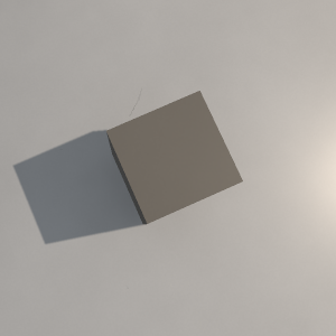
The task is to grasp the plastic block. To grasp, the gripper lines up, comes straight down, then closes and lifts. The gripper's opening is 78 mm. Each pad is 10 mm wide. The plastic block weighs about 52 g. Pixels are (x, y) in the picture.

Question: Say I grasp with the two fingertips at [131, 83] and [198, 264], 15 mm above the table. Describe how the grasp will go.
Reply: It's held firmly, and lifts cleanly.
